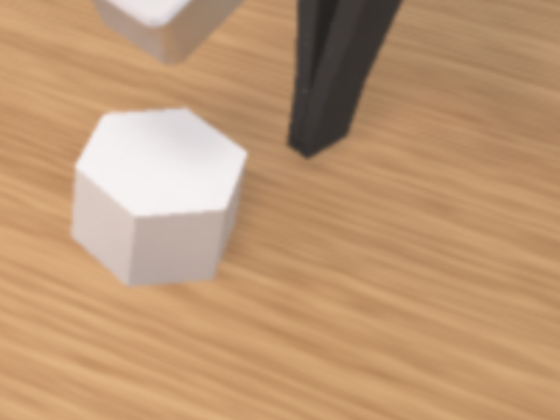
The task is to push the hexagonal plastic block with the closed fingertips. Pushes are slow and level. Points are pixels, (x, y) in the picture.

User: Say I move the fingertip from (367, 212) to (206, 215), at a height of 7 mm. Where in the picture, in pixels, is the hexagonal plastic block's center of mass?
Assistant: (157, 195)

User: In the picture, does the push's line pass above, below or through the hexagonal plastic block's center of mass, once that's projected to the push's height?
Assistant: Through it

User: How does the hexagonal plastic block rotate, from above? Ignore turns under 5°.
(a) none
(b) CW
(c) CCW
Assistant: a
